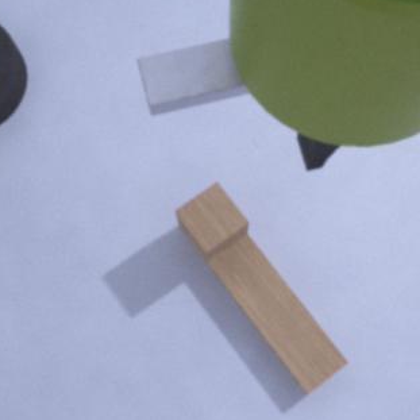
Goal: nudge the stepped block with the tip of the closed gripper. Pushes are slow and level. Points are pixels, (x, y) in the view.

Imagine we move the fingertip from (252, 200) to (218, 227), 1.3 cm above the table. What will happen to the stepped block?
It slides, and turns counterclockwise by about 15° (seen from above).
